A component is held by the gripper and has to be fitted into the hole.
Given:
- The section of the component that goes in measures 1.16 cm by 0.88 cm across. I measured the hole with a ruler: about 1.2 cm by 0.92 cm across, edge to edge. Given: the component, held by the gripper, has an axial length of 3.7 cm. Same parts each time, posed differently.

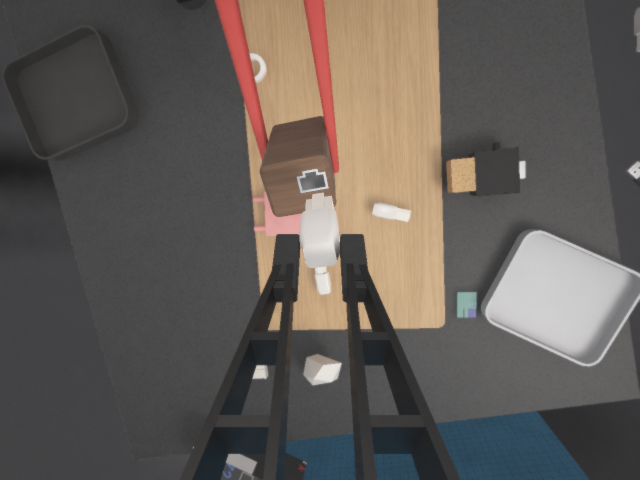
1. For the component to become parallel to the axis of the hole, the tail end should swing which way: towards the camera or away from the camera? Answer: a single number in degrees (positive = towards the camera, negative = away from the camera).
0
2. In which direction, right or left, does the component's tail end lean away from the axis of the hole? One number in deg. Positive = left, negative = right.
0
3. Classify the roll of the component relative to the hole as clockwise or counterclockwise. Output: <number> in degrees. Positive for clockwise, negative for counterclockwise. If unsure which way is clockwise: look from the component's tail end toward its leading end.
1
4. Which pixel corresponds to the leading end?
(320, 203)

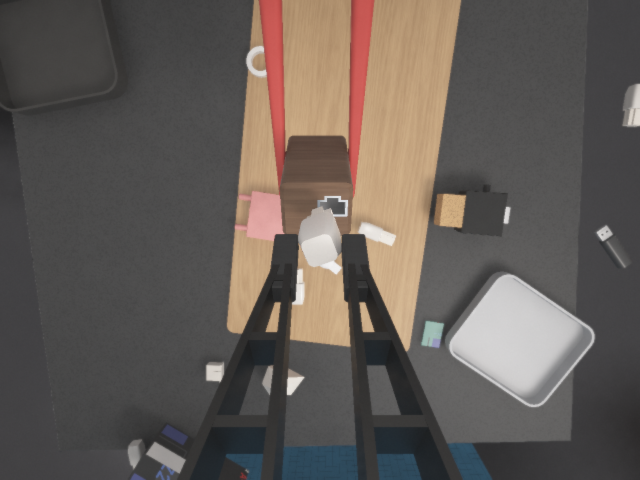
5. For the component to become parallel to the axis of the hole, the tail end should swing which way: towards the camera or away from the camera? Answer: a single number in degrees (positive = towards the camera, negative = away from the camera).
-15
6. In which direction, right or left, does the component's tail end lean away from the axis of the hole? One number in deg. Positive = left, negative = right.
1
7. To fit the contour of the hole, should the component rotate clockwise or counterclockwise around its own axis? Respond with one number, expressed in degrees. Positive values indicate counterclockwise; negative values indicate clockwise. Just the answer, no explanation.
-21
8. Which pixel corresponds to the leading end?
(321, 218)

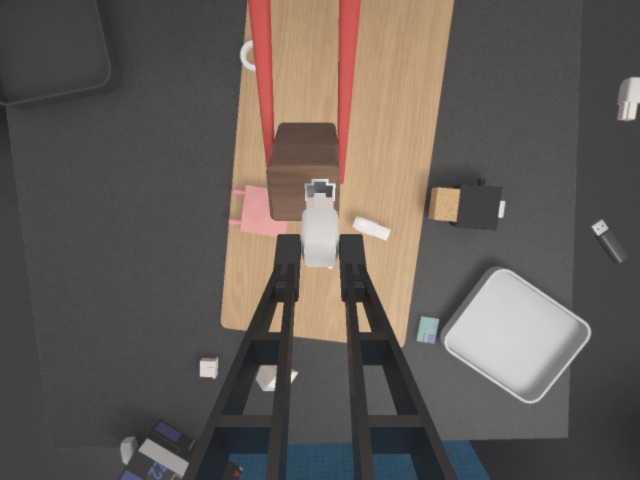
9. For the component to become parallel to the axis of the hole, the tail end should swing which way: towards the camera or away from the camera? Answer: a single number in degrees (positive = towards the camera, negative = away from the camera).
0
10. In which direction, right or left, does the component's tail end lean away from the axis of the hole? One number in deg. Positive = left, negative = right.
0
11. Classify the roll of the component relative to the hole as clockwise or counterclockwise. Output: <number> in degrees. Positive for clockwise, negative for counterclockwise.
0
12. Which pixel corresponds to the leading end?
(320, 203)

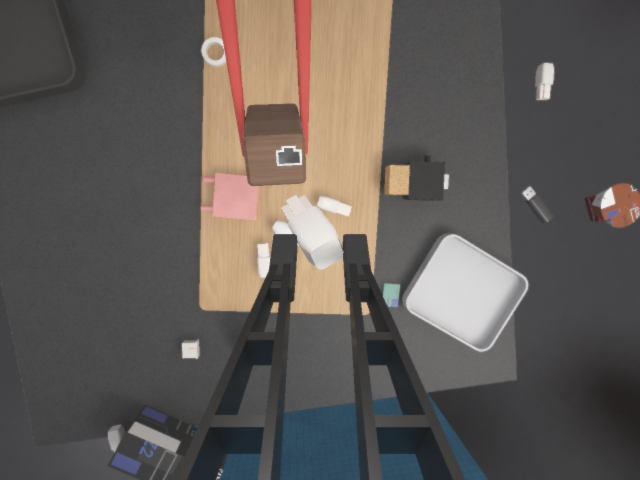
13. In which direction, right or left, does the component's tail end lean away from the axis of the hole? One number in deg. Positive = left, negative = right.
-15
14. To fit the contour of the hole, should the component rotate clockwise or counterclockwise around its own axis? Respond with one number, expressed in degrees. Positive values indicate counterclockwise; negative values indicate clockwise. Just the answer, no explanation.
-21
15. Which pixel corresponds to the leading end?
(295, 206)

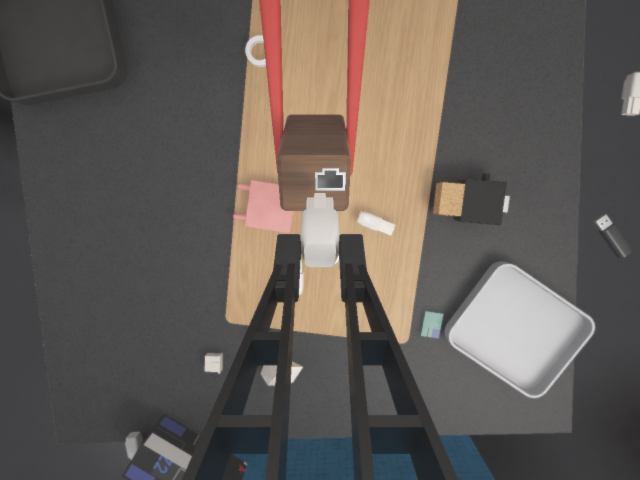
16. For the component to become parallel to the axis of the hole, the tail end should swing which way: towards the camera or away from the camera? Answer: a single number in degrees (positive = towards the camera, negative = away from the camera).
0
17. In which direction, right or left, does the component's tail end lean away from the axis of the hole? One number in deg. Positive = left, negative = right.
0
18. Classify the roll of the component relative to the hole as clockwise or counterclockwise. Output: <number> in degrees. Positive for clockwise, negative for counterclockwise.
0
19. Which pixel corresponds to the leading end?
(320, 203)

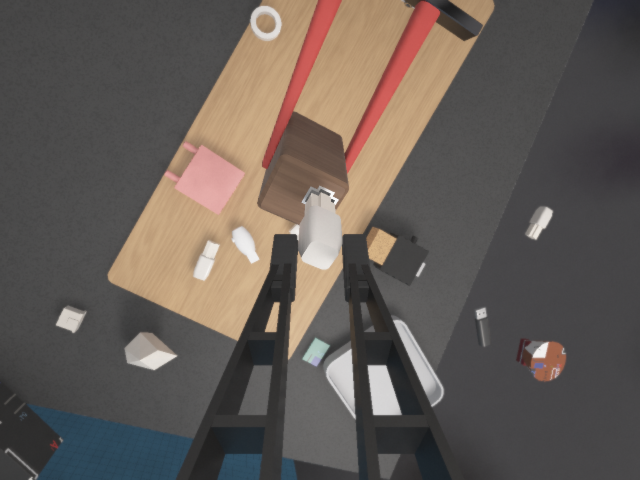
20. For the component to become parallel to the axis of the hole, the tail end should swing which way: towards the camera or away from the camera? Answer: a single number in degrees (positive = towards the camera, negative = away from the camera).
0
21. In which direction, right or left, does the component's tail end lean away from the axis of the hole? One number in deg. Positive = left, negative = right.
0
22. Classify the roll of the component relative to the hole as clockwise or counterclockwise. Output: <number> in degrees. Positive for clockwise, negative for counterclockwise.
0
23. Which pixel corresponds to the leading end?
(320, 203)

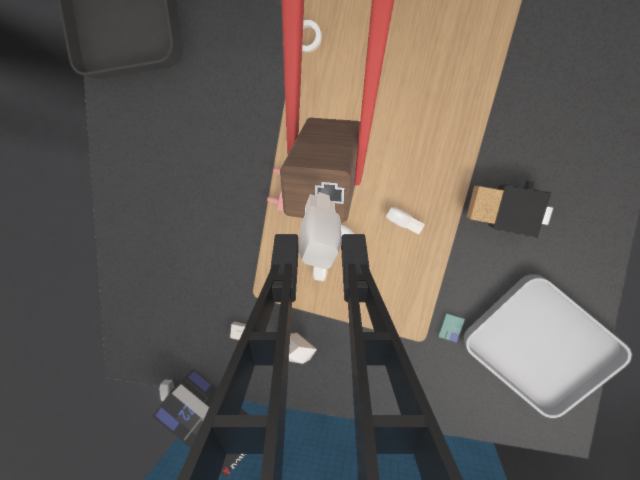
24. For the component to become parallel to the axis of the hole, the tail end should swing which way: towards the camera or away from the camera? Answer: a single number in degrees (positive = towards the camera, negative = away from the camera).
-7
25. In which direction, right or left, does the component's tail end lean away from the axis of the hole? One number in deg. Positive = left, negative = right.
-9
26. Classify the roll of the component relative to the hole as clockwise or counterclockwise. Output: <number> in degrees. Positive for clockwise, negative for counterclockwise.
20
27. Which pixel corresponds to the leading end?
(319, 203)

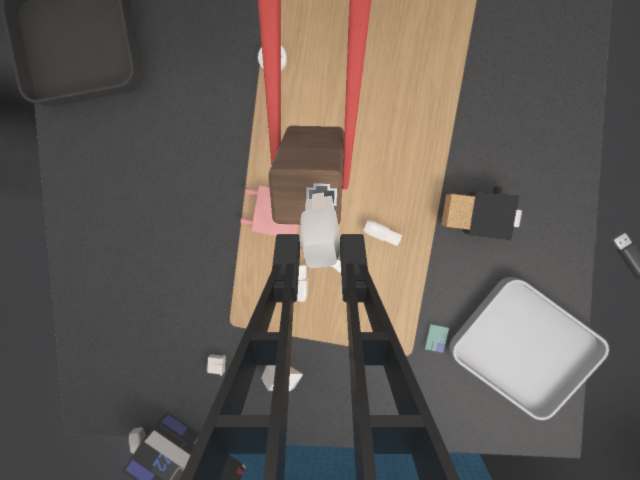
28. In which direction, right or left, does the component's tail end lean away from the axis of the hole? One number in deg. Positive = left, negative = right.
-4
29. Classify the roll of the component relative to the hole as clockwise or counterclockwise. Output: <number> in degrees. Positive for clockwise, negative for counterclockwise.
-10
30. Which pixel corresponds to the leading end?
(320, 203)
